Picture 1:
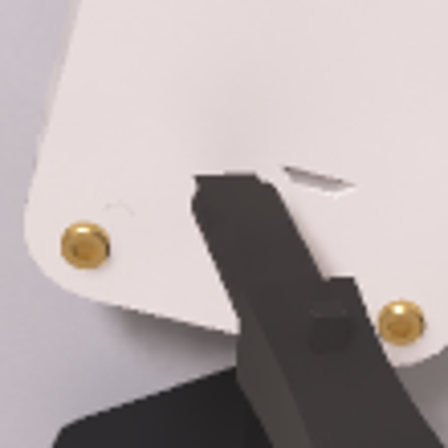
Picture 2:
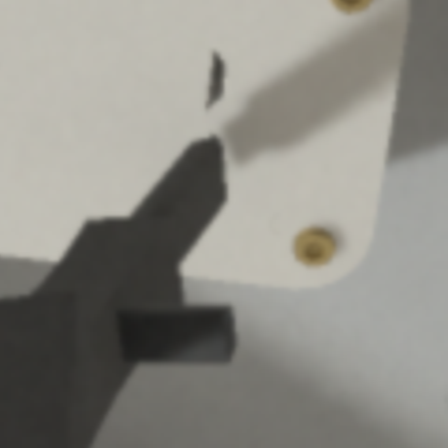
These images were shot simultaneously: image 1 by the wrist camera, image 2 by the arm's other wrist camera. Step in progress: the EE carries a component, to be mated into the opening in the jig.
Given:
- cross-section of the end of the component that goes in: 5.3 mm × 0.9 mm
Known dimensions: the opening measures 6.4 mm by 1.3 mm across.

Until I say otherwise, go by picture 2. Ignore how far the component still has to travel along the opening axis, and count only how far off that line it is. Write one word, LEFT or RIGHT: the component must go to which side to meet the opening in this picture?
LEFT

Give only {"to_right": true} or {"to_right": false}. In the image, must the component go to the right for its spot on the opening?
{"to_right": false}

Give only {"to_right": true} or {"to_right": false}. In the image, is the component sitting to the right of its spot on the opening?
{"to_right": true}

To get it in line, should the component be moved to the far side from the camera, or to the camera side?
To the camera side, 8 mm.

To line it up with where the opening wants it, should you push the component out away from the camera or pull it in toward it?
Pull in

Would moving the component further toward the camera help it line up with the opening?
Yes

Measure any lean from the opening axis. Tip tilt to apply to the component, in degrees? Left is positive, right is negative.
+12.0°

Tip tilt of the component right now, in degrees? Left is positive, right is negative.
-12.0°

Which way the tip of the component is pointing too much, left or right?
It points too much to the right.

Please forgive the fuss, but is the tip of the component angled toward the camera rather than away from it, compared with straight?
No

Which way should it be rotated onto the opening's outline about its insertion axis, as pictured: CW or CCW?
CW

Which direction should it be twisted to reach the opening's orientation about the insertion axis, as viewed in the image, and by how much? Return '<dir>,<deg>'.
clockwise,13.8

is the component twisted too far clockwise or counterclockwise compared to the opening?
counterclockwise
